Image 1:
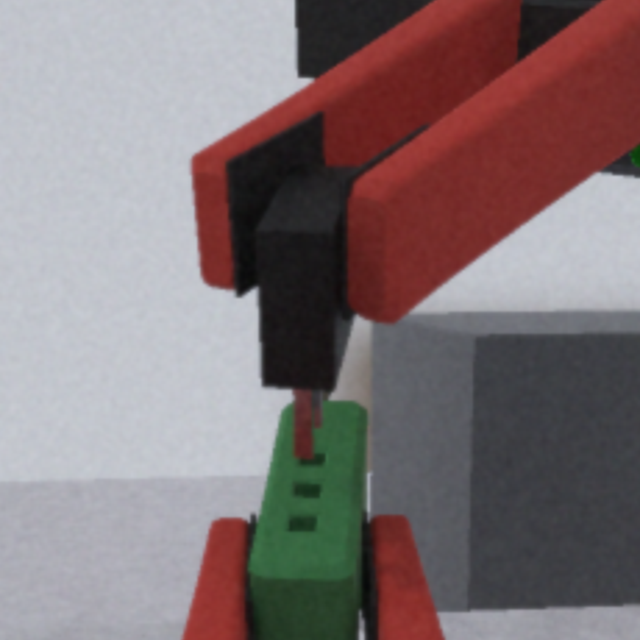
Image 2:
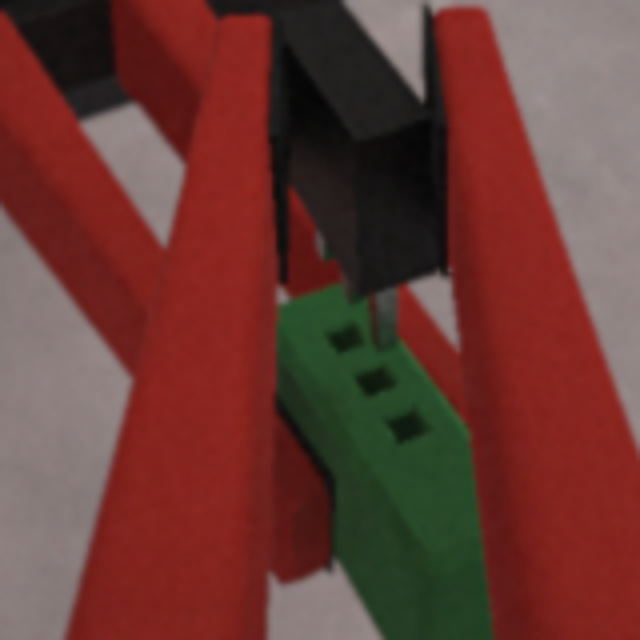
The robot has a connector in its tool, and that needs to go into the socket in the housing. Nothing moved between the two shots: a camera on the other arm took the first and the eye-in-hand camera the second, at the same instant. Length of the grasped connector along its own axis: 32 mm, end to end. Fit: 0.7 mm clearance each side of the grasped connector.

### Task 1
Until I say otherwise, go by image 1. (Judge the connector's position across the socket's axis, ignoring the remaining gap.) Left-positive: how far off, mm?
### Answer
-1.1 mm
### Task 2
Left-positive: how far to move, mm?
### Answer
1.1 mm
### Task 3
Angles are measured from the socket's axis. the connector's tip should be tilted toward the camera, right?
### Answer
no
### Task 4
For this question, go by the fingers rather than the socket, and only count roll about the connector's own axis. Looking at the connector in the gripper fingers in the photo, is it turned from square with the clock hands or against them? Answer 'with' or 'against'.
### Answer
against
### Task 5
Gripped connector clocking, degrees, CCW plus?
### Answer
+21°
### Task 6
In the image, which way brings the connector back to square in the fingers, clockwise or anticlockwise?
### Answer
clockwise
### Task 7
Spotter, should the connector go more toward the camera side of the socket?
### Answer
No
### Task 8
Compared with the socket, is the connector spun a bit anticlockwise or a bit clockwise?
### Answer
clockwise
